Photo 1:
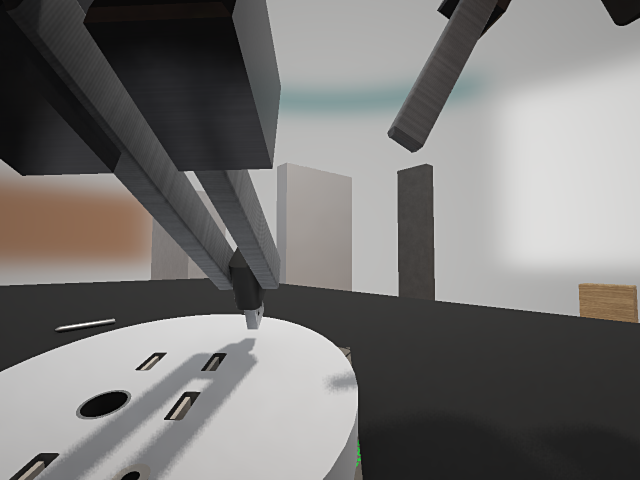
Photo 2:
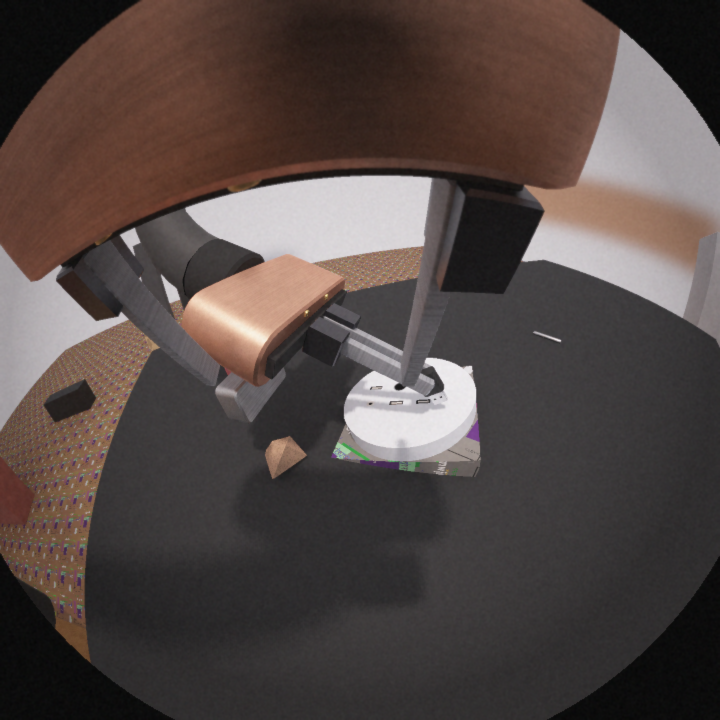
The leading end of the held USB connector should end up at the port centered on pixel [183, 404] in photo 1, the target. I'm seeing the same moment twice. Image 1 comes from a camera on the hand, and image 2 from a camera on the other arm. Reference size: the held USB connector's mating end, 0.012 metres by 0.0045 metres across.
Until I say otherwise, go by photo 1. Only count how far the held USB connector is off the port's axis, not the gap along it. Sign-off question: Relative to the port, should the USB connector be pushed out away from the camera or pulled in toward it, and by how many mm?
In toward the camera, 35.0 mm

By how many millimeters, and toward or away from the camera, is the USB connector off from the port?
35.0 mm away from the camera.

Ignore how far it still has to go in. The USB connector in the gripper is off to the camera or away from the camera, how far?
Away from the camera, 35.0 mm.

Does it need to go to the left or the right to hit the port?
left

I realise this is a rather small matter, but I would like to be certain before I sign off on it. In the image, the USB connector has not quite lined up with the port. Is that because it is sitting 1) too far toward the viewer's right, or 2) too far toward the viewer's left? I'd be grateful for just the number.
1

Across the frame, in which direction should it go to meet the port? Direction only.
left

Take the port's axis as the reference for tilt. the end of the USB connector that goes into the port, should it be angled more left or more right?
left

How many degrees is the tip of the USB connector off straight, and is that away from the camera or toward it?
19.1°, away from the camera
